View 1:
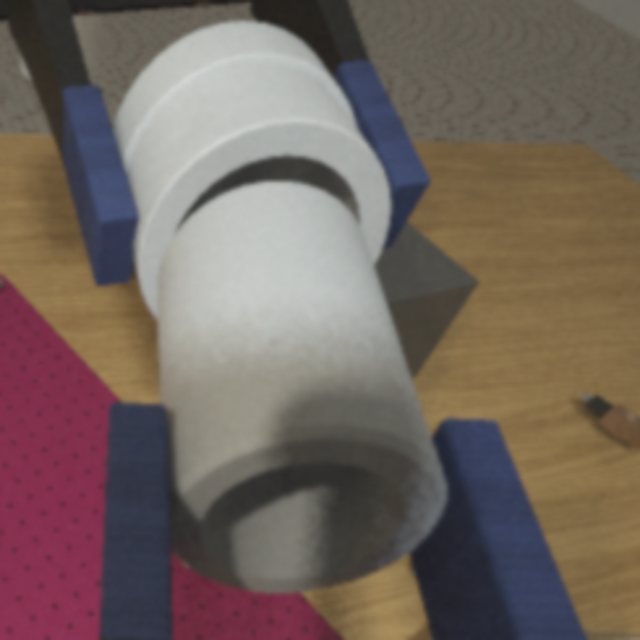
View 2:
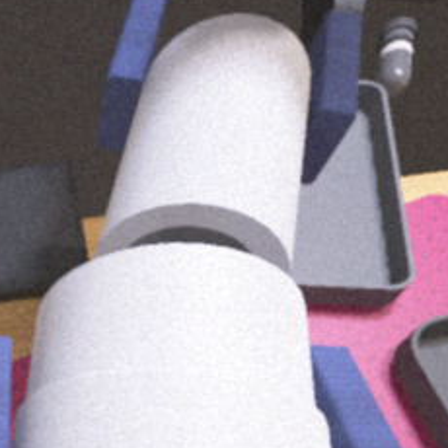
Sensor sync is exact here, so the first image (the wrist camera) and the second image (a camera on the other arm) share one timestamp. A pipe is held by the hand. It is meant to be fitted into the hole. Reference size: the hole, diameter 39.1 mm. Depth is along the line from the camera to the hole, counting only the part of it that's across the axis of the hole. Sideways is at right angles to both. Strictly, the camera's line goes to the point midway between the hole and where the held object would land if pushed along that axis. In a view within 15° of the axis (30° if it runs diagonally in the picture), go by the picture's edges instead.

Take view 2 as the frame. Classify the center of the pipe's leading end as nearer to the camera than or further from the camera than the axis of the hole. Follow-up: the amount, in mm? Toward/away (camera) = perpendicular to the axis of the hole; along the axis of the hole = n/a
0.7 mm nearer
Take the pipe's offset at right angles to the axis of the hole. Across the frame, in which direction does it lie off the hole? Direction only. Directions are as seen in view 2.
right
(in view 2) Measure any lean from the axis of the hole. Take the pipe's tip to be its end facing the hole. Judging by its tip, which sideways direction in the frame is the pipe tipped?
Left
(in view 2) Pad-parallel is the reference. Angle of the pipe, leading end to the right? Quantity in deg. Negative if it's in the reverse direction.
0
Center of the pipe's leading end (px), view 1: (259, 283)
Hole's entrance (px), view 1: (262, 254)
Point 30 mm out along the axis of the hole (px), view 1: (304, 351)
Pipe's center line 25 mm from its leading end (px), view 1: (274, 373)
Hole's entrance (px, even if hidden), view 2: (160, 329)
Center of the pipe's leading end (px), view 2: (184, 276)
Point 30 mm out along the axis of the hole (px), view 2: (164, 217)
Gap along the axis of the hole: 12.5 mm
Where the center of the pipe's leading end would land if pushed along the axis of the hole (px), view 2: (184, 326)
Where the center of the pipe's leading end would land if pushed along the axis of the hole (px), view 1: (244, 246)
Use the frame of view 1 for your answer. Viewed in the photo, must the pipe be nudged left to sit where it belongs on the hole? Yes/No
No
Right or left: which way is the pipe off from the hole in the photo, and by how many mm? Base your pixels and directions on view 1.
Left, 2.6 mm
